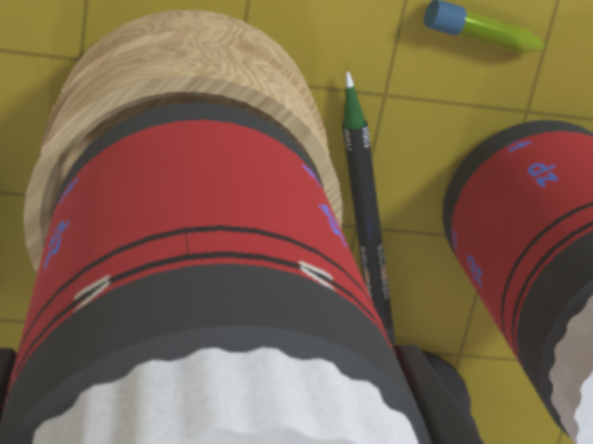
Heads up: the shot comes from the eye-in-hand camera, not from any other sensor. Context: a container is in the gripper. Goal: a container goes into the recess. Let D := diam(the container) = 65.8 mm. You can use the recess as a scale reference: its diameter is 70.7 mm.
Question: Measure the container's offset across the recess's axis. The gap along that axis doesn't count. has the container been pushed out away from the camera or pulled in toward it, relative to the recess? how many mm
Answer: pulled in toward the camera, 6.9 mm
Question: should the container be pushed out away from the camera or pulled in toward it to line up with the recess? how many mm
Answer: pushed out away from the camera, 6.9 mm
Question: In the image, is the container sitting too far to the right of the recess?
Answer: Yes
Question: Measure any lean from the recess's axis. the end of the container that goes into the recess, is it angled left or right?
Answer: left
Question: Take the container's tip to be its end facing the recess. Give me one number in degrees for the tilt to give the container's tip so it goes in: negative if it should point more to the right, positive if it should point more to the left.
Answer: -3°
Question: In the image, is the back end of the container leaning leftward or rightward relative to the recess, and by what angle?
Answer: Rightward, 3°
